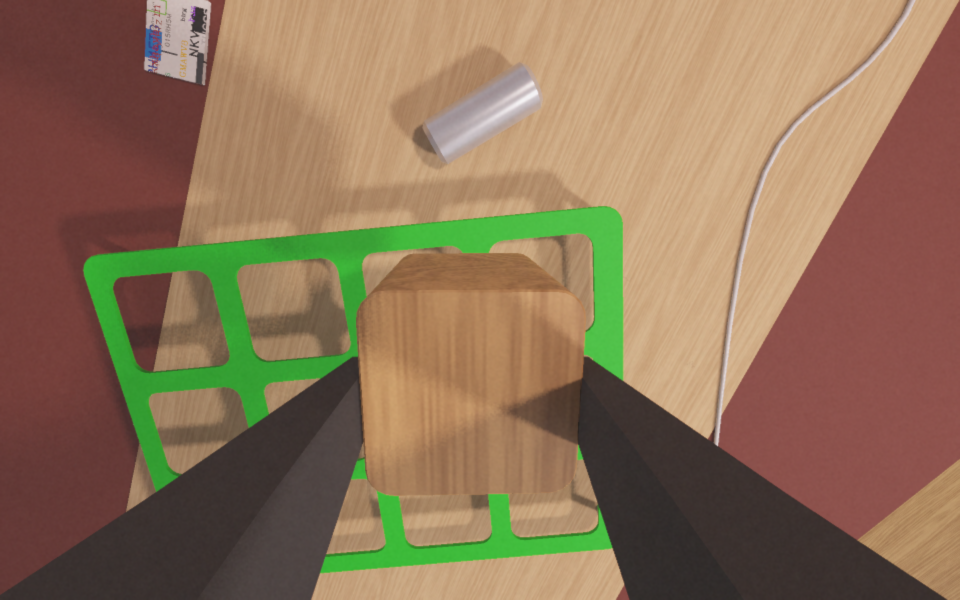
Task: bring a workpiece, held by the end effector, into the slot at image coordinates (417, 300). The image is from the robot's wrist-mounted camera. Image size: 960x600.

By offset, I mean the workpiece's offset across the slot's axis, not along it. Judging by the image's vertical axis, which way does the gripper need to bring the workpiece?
Down

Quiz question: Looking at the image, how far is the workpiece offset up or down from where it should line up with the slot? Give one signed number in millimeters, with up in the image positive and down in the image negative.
+7.1 mm

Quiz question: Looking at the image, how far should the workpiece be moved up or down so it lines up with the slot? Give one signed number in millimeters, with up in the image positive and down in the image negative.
-7.1 mm

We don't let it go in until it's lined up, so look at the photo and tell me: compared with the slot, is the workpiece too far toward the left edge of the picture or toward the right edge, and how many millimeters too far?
Toward the right edge, 21.0 mm

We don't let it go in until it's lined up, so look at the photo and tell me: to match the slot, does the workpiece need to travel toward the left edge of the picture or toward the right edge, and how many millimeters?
Toward the left edge, 21.0 mm

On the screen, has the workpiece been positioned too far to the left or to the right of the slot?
It has been positioned too far to the right.

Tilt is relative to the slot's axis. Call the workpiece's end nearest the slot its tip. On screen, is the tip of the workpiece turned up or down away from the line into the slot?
down

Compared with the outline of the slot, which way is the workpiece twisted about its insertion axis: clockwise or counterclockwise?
It's twisted clockwise.

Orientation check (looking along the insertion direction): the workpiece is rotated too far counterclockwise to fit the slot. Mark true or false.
False

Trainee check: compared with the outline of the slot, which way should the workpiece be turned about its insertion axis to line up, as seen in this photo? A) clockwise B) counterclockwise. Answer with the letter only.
B
